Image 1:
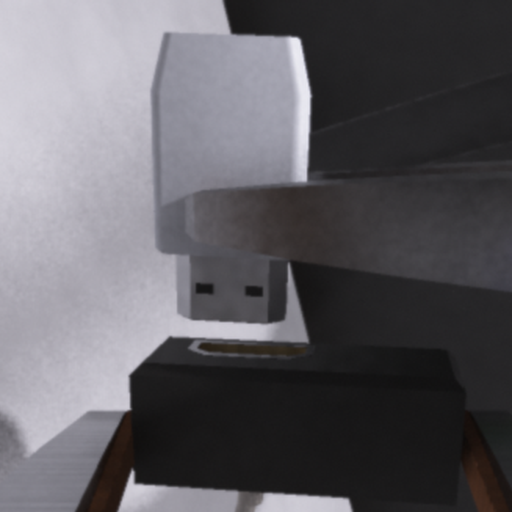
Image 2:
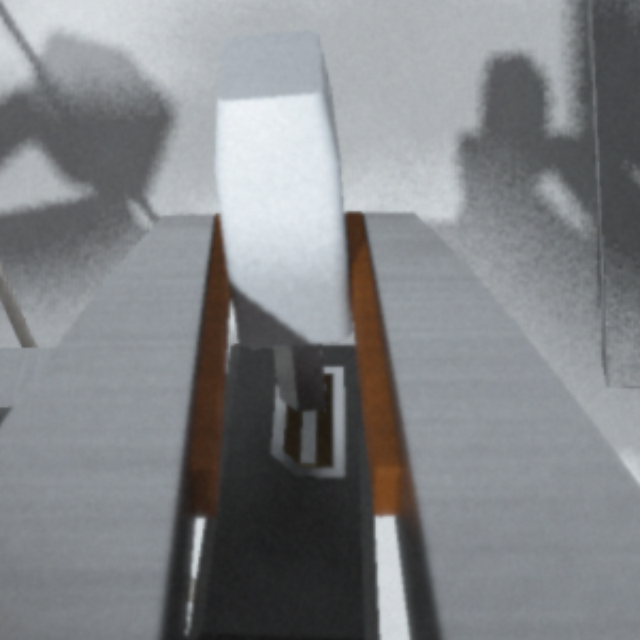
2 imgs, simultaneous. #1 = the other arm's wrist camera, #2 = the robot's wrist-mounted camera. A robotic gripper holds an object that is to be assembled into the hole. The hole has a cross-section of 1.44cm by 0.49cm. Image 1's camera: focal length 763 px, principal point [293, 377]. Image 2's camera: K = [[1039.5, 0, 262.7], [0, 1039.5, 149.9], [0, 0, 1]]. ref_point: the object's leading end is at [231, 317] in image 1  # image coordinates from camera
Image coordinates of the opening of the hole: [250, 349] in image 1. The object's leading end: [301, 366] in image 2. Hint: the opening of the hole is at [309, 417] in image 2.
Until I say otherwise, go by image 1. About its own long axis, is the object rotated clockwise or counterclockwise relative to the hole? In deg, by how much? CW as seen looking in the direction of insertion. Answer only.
Counterclockwise, 3.0 deg
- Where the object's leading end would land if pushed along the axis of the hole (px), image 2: [301, 401]
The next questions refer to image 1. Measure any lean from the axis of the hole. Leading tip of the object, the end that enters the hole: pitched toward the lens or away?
Away
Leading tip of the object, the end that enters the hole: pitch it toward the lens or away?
Toward the lens
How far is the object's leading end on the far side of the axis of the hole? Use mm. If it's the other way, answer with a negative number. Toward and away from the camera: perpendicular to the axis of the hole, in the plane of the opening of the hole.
-0.4
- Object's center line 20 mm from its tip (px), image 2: [283, 194]
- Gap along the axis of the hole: 4.5 mm
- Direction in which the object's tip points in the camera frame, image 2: [0.10, 0.89, 0.45]
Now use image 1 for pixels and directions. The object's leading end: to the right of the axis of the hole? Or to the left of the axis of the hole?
Left
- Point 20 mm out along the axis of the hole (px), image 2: [309, 246]
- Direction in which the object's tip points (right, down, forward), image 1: [-0.04, 0.92, 0.38]
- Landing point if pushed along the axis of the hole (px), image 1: [231, 350]
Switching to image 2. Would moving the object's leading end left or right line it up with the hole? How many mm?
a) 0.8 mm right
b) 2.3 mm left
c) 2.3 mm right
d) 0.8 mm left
a
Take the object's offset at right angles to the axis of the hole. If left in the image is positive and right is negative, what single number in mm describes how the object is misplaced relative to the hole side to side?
+0.8 mm
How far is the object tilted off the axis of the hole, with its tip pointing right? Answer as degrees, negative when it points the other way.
4.4
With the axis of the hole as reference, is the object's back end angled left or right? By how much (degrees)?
Left, 4.4 deg
